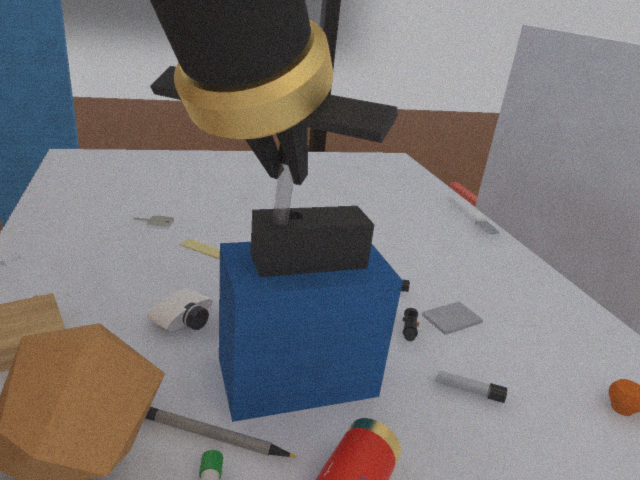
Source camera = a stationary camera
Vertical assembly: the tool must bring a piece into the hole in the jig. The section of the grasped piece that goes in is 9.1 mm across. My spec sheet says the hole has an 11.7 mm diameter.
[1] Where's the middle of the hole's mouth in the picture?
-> (293, 215)
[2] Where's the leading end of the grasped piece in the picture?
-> (280, 222)
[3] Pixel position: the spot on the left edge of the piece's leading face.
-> (273, 221)
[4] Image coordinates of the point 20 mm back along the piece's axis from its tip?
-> (284, 191)
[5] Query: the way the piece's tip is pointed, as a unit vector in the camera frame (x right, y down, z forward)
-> [-0.15, 0.87, 0.48]
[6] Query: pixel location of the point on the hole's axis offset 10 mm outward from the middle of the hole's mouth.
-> (294, 200)
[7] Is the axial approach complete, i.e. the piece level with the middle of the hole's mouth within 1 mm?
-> Yes
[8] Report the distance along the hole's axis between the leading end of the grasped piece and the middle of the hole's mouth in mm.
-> 0.7 mm
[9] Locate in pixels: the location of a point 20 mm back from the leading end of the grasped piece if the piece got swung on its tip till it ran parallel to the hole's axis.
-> (282, 190)
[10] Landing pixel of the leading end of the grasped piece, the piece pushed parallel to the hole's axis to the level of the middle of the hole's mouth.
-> (280, 223)
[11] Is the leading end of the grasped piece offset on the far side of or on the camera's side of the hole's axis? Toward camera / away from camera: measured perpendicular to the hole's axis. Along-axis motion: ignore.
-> Camera's side
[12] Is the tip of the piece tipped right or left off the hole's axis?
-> Left
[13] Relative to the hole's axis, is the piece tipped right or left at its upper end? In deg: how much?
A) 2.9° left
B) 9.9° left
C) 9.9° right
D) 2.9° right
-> D
